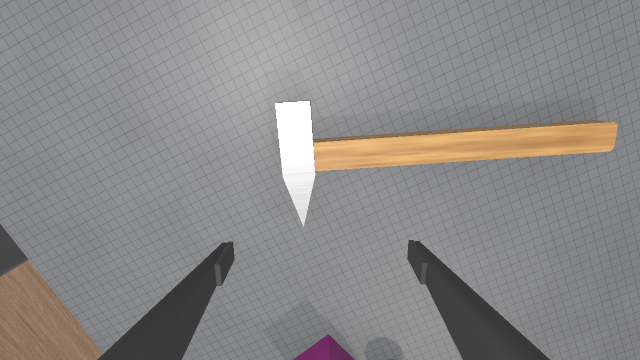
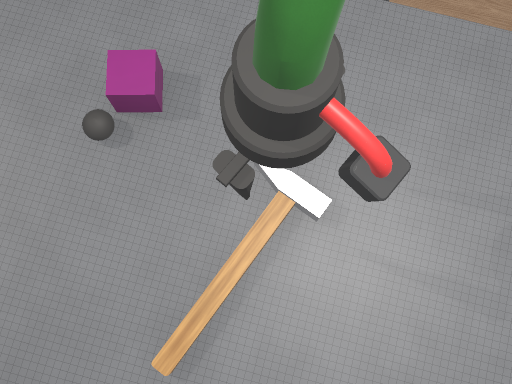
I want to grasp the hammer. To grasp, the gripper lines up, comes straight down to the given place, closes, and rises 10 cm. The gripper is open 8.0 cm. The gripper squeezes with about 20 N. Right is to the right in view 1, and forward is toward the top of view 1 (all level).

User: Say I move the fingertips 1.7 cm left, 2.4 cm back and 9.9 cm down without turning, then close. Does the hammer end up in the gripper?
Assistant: No

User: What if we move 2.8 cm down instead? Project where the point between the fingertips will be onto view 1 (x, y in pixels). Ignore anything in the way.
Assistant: (320, 225)

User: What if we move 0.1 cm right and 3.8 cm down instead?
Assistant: (322, 218)
